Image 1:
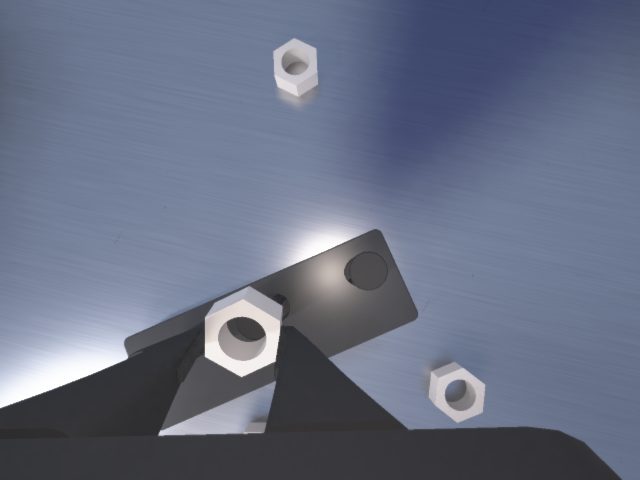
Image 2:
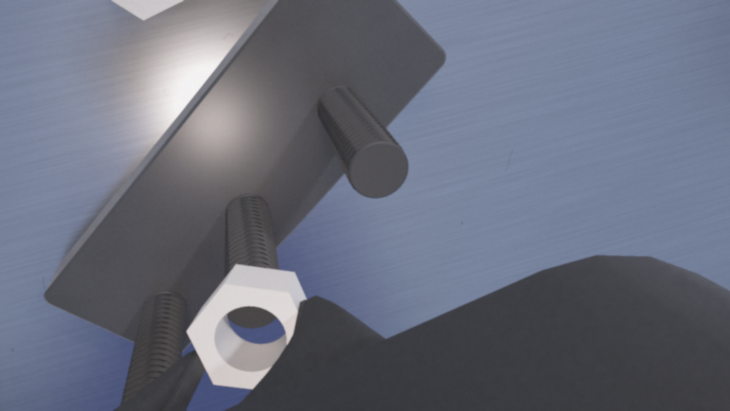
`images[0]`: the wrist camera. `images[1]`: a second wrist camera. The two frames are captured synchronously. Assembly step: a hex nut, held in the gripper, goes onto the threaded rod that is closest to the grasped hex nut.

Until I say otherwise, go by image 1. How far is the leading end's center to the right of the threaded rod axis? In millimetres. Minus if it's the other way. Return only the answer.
-1.5
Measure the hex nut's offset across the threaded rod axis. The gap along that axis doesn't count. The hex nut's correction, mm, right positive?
1.5 mm
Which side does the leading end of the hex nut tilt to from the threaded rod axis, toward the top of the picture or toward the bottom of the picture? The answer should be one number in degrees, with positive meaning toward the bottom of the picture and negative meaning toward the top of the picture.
-17
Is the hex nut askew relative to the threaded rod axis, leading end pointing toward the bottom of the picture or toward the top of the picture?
up
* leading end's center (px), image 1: (248, 322)
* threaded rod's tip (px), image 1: (254, 320)
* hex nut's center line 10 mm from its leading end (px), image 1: (244, 334)
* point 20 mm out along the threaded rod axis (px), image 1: (242, 328)
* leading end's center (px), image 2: (259, 314)
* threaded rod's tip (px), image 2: (254, 306)
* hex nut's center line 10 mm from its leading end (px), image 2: (253, 332)
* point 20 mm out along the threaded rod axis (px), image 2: (257, 359)
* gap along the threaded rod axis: 4.4 mm
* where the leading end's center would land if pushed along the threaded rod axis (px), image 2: (259, 304)
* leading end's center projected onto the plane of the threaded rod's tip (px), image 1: (251, 320)
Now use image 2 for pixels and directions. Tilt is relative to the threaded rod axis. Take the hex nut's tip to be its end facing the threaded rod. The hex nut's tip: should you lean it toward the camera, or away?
toward
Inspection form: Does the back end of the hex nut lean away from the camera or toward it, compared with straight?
The back end leans 14° toward the camera.
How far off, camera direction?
0.7 mm too close to the camera.
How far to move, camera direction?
0.7 mm away from the camera.
